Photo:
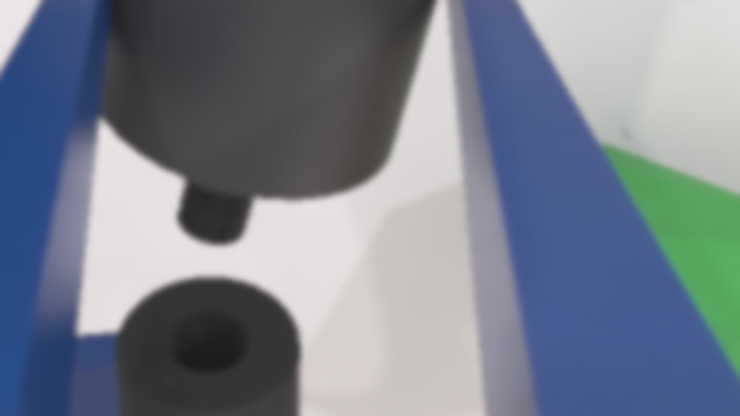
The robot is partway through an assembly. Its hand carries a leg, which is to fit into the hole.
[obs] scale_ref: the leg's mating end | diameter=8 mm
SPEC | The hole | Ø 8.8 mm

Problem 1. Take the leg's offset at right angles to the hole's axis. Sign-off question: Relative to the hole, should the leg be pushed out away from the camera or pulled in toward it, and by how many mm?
In toward the camera, 5.7 mm
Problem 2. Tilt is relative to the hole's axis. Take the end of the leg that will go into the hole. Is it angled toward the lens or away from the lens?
Toward the lens
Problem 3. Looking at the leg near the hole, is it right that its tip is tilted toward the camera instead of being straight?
Yes
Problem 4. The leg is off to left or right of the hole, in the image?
Right
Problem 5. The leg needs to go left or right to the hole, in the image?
Left
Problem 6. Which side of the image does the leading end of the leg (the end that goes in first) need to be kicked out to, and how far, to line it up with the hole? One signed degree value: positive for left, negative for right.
-13°
